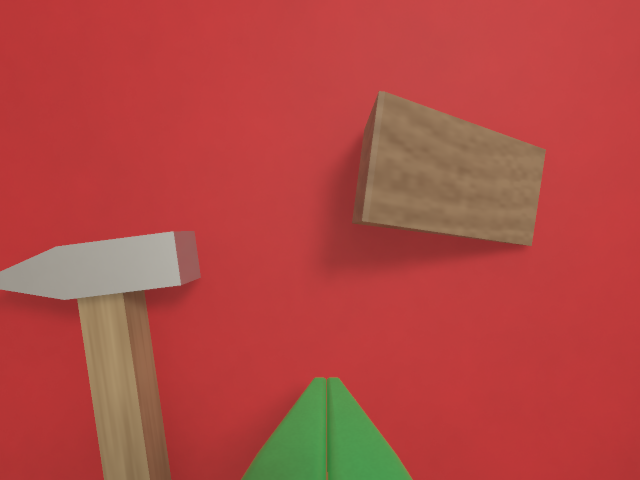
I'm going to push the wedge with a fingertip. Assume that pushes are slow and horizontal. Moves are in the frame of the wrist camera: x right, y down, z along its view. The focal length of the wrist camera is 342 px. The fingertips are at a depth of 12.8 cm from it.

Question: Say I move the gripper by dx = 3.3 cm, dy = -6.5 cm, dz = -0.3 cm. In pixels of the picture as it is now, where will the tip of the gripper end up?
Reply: [417, 212]

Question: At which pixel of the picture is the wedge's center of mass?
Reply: [430, 179]

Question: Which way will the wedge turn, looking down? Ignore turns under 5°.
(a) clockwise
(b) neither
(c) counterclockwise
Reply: b
